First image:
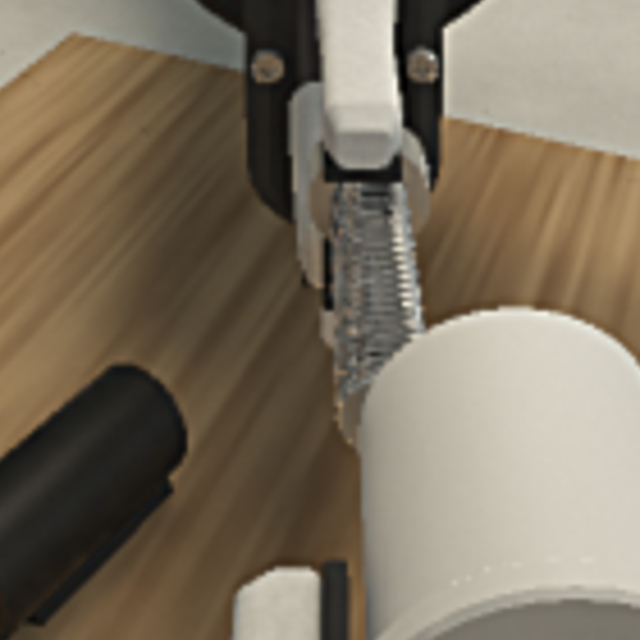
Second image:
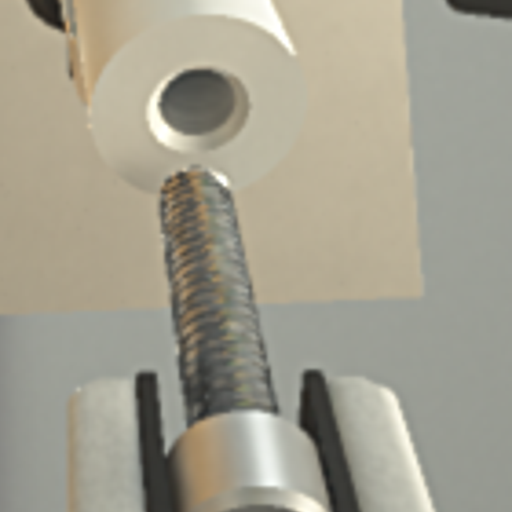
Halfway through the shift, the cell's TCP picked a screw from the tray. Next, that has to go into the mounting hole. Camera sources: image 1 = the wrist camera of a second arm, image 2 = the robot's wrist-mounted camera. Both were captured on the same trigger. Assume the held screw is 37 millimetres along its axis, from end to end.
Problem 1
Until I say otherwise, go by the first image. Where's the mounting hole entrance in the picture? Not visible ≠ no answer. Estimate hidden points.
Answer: x=508, y=431
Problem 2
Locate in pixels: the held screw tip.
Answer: x=385, y=419
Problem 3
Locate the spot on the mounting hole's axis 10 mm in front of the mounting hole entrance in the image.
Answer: x=492, y=339
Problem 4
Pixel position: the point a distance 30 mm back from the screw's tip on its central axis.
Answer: x=369, y=204
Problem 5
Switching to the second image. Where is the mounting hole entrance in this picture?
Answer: x=199, y=109
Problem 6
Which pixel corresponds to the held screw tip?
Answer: x=194, y=195
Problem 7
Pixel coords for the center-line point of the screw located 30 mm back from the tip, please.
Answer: x=239, y=463
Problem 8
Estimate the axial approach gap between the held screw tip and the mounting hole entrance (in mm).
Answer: 1.7 mm
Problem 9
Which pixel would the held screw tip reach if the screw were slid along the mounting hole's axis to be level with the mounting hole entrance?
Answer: x=191, y=184
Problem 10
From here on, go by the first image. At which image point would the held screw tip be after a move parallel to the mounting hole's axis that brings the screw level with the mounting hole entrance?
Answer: x=386, y=435
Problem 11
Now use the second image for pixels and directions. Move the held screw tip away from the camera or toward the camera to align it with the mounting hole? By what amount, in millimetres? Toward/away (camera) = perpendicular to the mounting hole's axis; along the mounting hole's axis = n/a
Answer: Toward, 9.0 mm
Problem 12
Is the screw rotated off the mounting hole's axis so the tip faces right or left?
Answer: Right
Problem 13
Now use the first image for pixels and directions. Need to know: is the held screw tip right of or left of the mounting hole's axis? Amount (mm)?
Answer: Left, 9.5 mm
